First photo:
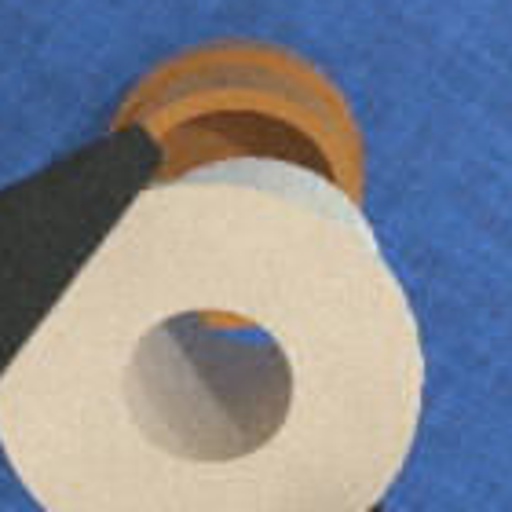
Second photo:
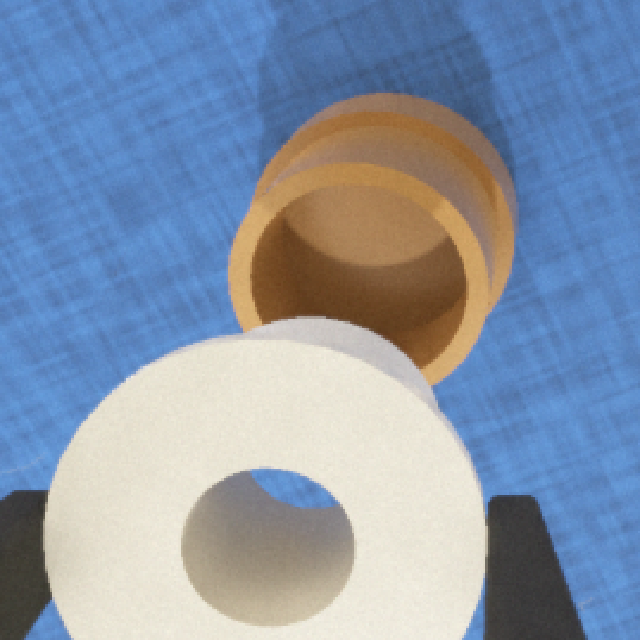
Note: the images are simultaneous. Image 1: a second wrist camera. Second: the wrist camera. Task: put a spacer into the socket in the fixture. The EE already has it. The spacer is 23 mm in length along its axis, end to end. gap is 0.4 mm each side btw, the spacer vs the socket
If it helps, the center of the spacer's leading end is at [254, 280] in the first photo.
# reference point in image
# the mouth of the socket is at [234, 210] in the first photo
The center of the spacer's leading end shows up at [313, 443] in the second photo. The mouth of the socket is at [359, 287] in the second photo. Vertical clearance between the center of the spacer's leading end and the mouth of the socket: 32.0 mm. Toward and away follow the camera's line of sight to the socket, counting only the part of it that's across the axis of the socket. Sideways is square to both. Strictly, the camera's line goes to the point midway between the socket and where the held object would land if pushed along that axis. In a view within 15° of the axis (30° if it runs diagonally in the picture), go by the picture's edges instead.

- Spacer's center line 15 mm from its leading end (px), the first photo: [226, 345]
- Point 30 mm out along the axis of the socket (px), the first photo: [231, 300]
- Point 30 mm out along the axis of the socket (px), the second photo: [303, 402]
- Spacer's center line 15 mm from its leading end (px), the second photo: [286, 507]
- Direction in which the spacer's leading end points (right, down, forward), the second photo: [-0.08, -0.21, 0.98]
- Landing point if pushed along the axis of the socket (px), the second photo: [369, 312]
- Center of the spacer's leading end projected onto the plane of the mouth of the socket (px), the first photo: [253, 189]
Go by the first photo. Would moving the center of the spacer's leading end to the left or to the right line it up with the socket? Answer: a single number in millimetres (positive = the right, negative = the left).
-2.2
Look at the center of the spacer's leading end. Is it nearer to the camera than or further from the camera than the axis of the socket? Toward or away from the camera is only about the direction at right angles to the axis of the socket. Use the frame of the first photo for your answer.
Nearer
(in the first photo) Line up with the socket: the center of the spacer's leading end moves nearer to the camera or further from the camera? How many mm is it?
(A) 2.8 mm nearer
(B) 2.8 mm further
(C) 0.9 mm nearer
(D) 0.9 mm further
B
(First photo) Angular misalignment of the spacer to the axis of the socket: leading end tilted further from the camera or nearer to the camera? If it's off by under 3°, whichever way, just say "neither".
neither
